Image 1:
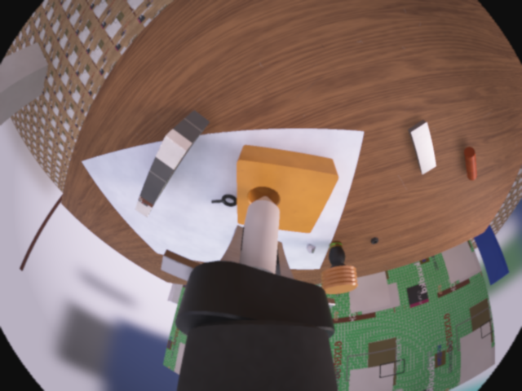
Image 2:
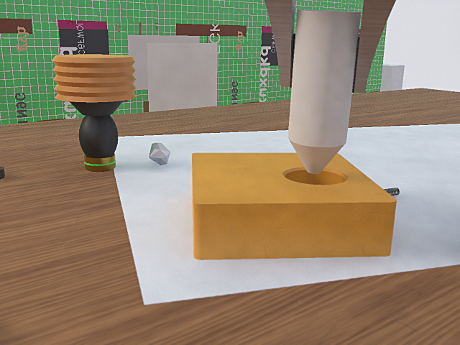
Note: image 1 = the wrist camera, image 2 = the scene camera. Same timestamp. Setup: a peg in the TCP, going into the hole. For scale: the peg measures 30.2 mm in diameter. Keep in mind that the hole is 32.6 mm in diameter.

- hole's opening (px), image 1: (263, 198)
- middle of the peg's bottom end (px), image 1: (265, 198)
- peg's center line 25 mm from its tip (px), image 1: (262, 217)
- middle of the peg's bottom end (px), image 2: (313, 171)
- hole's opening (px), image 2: (315, 175)
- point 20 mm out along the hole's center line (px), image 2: (317, 139)
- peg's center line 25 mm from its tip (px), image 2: (318, 126)
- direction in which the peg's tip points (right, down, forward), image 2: [-0.03, 0.94, 0.33]
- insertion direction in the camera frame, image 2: [-0.02, 0.96, 0.27]
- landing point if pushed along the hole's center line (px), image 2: (313, 177)
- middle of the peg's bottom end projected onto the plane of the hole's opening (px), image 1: (265, 196)

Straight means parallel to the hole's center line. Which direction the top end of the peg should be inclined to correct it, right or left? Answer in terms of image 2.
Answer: It should be inclined to the left.

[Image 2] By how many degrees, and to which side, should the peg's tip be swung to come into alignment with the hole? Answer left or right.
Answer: 2 degrees, right

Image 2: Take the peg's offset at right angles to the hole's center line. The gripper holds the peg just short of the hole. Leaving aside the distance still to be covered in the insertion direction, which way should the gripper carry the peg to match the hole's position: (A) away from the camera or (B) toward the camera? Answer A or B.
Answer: A

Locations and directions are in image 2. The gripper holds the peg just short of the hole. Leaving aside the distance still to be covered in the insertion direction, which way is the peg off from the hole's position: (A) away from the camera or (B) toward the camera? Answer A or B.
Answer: B

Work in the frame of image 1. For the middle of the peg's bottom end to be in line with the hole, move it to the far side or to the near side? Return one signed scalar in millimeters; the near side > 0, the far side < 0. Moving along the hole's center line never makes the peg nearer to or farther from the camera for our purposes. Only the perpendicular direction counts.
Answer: -4

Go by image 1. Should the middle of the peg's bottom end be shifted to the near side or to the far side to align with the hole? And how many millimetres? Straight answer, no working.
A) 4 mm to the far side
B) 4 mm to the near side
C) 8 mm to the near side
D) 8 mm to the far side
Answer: A

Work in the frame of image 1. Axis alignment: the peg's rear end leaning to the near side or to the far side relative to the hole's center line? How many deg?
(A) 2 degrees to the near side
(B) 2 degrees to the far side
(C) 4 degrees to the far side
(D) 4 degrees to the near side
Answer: D

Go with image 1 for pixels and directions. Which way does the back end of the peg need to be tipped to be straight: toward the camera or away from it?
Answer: The back end needs to be tipped away from the camera.
